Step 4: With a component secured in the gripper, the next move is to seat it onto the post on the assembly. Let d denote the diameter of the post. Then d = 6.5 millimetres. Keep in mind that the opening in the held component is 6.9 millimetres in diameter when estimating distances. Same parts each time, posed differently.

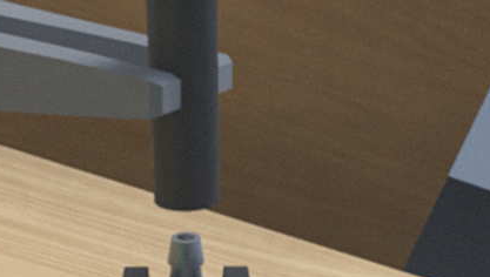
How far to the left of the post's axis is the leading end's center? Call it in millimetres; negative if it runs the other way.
-0.2

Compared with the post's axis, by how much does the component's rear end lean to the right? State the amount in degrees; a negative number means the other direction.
-1
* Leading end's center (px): (186, 202)
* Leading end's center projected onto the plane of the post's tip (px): (187, 242)
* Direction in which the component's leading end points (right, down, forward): [0.03, 0.92, 0.38]

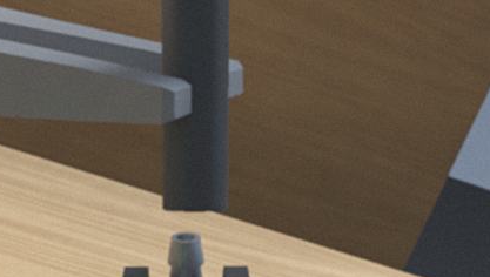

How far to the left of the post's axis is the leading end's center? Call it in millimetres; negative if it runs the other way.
-1.6

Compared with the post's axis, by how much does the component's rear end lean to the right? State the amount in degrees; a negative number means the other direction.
0
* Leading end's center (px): (195, 210)
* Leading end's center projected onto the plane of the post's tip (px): (195, 241)
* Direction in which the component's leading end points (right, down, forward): [0.00, 0.99, 0.14]

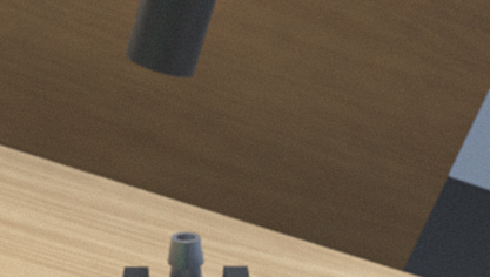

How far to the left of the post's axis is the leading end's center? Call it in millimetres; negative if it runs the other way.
3.9

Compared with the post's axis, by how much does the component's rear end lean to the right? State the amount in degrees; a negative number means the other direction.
17
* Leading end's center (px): (159, 65)
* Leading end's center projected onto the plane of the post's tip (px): (162, 246)
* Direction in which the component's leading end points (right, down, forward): [-0.28, 0.87, 0.40]

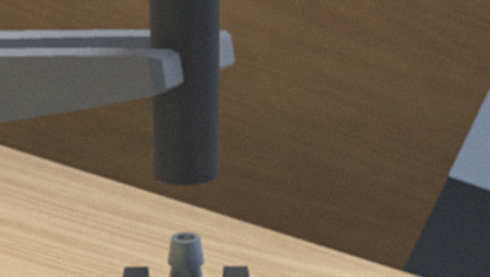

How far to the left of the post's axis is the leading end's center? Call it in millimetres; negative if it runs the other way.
-0.1

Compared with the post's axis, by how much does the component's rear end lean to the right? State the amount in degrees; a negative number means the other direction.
0
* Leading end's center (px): (185, 176)
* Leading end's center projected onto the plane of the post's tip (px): (186, 237)
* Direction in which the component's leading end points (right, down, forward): [0.01, 0.91, 0.41]

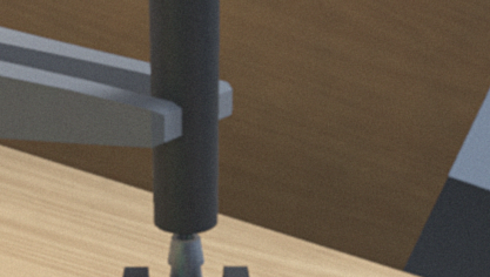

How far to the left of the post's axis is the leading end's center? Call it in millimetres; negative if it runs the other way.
0.0

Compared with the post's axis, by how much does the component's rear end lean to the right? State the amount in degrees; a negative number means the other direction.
0
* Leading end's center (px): (185, 223)
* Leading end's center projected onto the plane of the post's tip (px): (185, 237)
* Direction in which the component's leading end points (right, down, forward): [0.01, 0.91, 0.41]

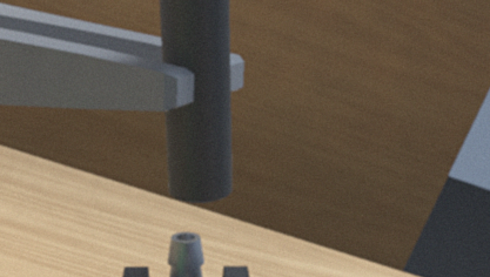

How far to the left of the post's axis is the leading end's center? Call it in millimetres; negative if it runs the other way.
-2.5

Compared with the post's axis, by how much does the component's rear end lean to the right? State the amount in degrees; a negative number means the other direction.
-2
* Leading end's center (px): (200, 191)
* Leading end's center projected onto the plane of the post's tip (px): (200, 229)
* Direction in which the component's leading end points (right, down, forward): [0.04, 0.89, 0.46]

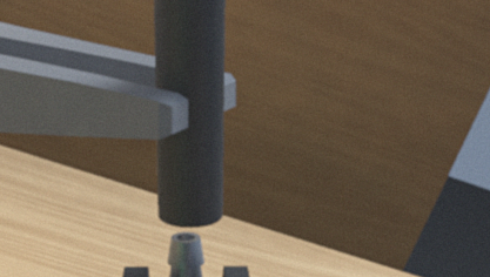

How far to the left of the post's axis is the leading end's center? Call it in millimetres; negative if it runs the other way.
-0.8

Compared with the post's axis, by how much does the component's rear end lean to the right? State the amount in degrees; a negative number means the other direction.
0
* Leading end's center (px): (190, 217)
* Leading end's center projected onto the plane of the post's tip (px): (190, 239)
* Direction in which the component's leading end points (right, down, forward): [0.01, 0.91, 0.41]

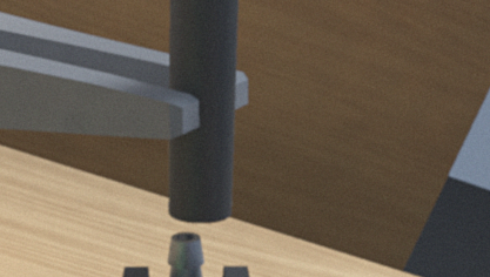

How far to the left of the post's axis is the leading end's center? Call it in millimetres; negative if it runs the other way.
-2.4

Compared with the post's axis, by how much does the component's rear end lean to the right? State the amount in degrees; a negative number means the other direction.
1
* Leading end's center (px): (199, 214)
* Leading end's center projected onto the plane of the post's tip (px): (199, 230)
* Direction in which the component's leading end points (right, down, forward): [-0.01, 0.93, 0.37]
